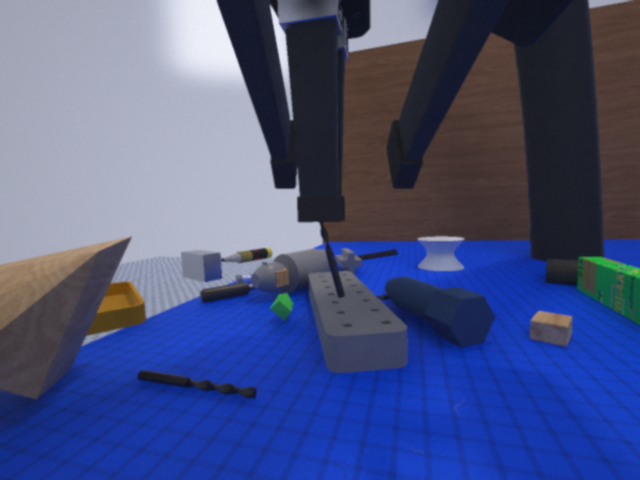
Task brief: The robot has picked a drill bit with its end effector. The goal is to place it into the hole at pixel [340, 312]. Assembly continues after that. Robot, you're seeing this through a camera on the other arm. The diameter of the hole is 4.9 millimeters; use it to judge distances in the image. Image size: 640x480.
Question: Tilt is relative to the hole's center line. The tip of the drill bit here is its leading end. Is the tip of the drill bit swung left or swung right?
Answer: It's swung right.

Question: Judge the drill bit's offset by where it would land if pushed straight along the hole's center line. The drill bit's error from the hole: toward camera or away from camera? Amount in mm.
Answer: Away from camera, 7.9 mm.

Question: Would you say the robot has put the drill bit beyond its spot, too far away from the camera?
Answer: Yes

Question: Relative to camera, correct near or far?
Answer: Near

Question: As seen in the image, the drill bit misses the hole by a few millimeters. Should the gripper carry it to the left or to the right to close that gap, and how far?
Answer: To the left, 0.8 mm

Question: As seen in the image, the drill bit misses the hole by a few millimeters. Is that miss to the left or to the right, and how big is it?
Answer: To the right, 0.8 mm
